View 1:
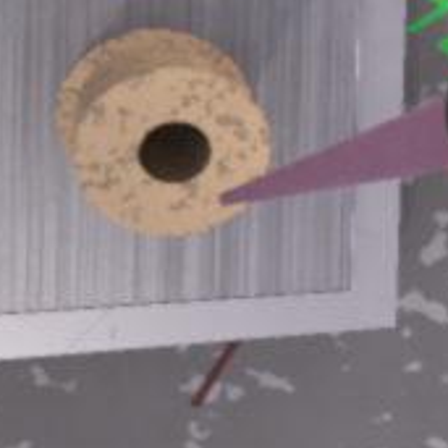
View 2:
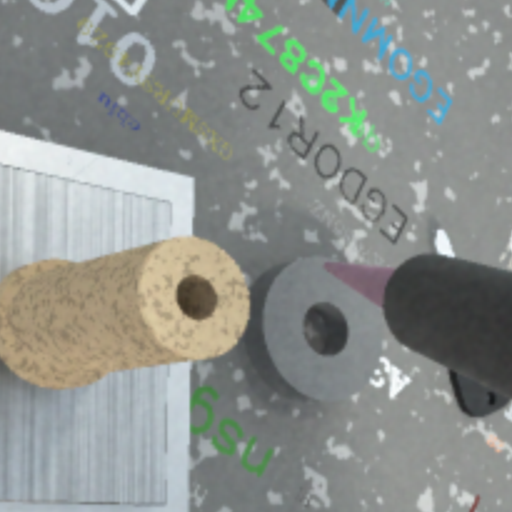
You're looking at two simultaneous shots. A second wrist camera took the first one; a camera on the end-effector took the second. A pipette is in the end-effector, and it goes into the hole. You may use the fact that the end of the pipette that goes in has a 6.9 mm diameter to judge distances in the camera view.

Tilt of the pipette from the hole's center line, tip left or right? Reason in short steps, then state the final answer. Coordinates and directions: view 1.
Tip at [225, 198]
30 mm back along its center line: [396, 148]
If it were straight, that would be at [257, 253]
The difference has a component of 148.1 px right
At about 13.52 px/mm, that's 148.1 / 13.52 = 11.0 mm
Its tail end leans asin(11.0 / 30) = 22° that way, so its tip points left
=> left
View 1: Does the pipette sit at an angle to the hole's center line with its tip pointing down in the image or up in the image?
down
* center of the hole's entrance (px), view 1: [175, 152]
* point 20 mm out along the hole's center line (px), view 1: [185, 174]
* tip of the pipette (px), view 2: [328, 266]
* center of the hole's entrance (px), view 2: [196, 297]
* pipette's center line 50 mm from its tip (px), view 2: [443, 308]
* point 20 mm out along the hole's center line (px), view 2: [266, 283]
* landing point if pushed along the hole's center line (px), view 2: [183, 295]
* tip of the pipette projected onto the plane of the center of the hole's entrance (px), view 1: [198, 151]
